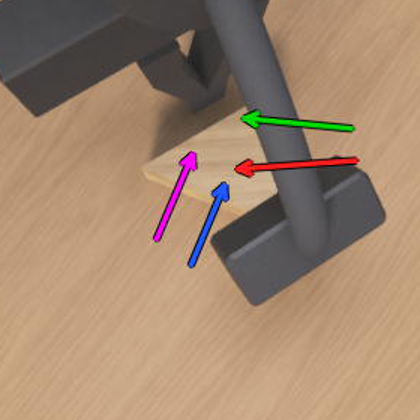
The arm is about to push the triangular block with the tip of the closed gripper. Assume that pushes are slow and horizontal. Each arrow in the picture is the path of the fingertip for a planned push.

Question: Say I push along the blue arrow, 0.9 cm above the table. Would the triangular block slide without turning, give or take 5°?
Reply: Yes.
